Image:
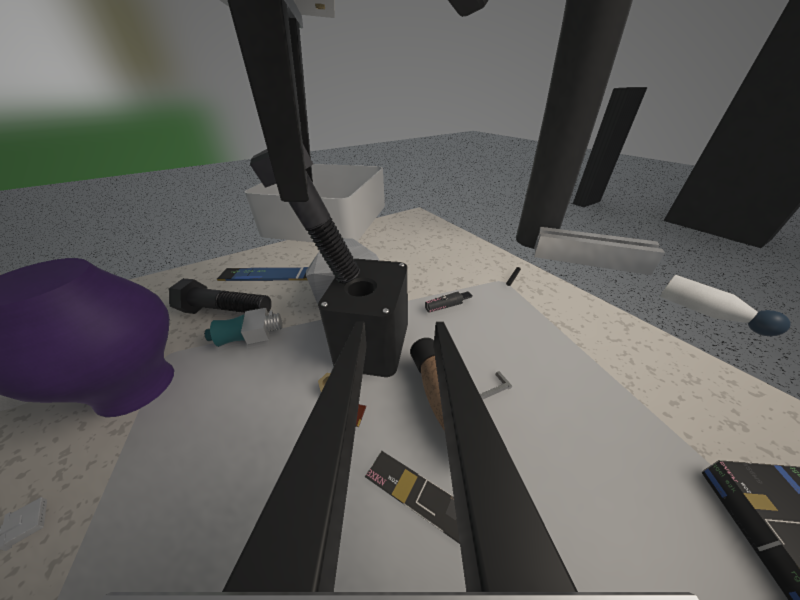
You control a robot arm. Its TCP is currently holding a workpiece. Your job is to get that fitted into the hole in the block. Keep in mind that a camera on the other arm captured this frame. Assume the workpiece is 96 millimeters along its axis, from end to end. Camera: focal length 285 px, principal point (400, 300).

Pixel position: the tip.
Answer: (349, 275)
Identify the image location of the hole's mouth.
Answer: (360, 286)
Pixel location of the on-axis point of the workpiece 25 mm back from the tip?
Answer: (333, 249)
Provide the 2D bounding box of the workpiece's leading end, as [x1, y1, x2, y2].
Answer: [338, 268, 359, 283]
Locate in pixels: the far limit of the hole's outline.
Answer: (359, 279)
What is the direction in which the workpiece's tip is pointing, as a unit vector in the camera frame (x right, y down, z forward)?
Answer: [0.34, 0.72, 0.61]
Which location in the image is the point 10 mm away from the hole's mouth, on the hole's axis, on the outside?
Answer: (359, 275)
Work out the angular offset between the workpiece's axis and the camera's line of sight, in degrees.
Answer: 61.6
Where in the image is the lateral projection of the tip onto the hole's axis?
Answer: (360, 283)
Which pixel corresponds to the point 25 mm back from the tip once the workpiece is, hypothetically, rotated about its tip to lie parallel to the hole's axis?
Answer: (344, 246)
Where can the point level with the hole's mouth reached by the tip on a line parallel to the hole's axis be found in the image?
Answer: (349, 278)
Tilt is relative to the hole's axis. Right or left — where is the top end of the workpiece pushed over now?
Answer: It is pushed over to the left.
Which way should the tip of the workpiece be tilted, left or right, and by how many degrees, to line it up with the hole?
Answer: Left, 19.0 degrees
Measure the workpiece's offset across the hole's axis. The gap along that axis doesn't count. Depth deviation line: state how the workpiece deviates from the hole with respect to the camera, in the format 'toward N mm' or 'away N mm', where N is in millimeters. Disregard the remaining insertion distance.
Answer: away 12 mm
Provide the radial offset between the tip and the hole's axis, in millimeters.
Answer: 15
